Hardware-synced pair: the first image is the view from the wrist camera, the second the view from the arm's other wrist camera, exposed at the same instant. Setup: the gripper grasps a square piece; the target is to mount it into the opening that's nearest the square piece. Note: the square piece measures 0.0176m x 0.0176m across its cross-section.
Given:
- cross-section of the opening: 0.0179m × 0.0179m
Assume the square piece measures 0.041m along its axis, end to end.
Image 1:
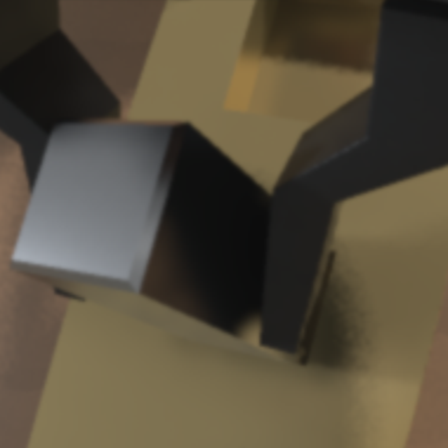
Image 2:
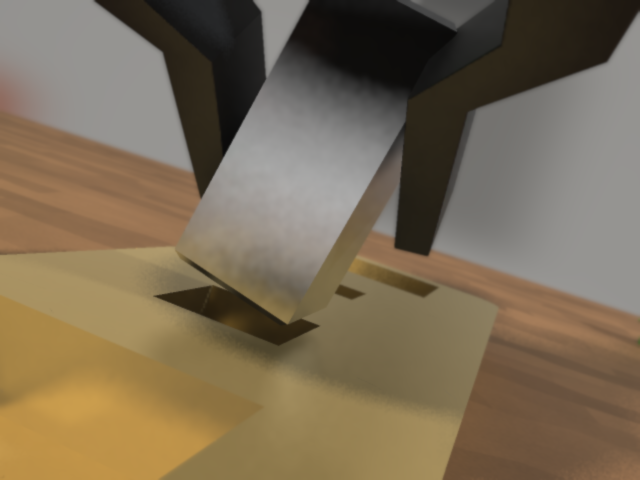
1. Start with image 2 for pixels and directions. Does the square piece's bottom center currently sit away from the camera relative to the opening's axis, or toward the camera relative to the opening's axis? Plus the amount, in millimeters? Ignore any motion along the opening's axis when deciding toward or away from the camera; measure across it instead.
away, 0.8 mm
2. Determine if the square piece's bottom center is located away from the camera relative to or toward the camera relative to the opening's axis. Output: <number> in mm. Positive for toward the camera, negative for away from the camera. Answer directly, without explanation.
-0.8
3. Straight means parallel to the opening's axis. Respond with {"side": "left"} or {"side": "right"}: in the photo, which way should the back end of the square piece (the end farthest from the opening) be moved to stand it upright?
{"side": "left"}
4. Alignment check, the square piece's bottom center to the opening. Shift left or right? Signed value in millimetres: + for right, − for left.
-0.3
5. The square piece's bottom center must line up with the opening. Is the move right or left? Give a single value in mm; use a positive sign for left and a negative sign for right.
0.3
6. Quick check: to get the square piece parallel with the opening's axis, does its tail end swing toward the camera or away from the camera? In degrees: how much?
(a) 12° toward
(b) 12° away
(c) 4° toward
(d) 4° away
d
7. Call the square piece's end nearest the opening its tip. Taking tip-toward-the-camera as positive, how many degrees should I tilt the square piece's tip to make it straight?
4 degrees
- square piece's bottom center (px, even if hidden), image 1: [258, 295]
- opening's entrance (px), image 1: [265, 294]
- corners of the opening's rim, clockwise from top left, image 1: [226, 228], [336, 251], [306, 366], [195, 337]
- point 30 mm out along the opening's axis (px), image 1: [212, 240]
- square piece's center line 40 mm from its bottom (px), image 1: [96, 199]
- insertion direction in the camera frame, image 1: [0.30, 0.16, 0.94]
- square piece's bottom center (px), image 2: [252, 286]
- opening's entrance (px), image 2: [242, 311]
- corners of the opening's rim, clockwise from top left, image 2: [152, 295], [213, 284], [320, 325], [278, 345]
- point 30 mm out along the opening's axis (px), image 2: [307, 98]
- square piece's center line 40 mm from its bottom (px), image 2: [401, 22]
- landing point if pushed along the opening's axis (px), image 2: [244, 311]
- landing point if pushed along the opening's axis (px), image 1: [263, 300]
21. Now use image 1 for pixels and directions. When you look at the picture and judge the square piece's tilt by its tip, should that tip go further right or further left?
The tip should go further left.
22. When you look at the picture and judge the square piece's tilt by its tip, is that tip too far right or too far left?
The tip is too far right.
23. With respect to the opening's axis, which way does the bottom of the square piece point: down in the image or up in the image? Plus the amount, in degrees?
down, 4°
